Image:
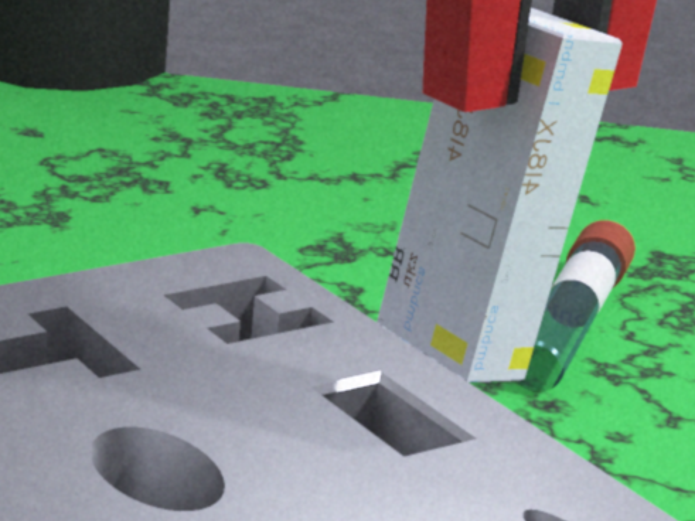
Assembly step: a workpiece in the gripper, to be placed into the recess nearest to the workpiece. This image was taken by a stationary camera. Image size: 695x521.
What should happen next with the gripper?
Swing the workpiece's upper end 7° to the left and 7° toward the viewer, pivoting on its tip. Move the workpiece 8.9 mm to the left and 5.8 mm away from the viewer. Then guide it straight in.

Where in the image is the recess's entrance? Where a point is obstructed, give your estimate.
[391, 412]

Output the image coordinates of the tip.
[448, 352]

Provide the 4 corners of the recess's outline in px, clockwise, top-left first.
[320, 388], [378, 375], [466, 436], [405, 451]

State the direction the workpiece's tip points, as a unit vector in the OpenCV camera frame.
[-0.18, 0.92, 0.34]

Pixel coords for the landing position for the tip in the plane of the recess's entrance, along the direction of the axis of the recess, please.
[437, 432]
